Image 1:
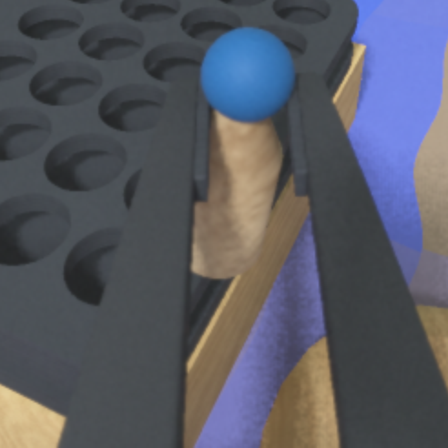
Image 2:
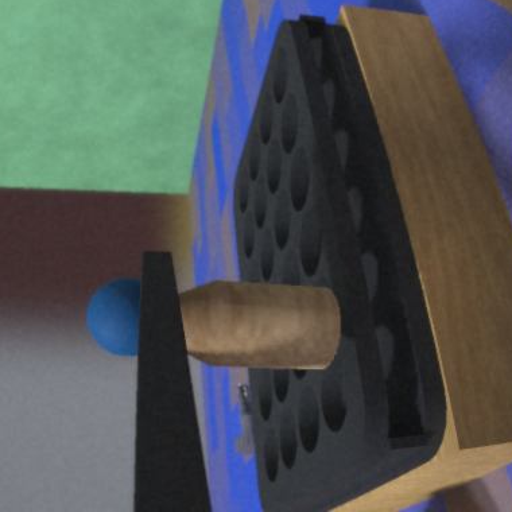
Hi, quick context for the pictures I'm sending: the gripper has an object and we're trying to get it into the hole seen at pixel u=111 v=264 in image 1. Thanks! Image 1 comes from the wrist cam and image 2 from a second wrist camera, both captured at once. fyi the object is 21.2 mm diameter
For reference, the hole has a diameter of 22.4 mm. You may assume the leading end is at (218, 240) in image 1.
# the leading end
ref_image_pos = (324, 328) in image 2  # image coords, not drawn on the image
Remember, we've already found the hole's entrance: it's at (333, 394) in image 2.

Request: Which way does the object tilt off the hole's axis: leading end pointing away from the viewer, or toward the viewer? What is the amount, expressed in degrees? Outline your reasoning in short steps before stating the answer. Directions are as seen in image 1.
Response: If it were straight, the object would be seen about 40° from end-on
It's seen about 38° from end-on
Its tail end leans 40 - 38 = 2° toward the viewer, so its leading end points away from the viewer
Answer: away, 2°
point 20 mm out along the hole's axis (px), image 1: (107, 205)
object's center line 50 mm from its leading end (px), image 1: (247, 78)
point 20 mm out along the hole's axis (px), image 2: (265, 396)
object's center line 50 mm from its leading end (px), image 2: (130, 317)
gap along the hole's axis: 8.5 mm
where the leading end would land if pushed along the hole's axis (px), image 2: (354, 327)
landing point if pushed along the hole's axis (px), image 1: (217, 264)
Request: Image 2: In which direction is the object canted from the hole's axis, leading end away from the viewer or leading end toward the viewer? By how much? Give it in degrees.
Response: away, 5°
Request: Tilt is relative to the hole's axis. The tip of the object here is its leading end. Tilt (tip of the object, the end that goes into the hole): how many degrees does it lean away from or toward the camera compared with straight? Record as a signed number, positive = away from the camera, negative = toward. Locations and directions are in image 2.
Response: 5°
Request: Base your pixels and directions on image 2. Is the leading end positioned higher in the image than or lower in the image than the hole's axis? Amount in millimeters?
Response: higher, 18.0 mm
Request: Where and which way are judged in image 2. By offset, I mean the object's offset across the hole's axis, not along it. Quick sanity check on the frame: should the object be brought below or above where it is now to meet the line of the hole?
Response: Below
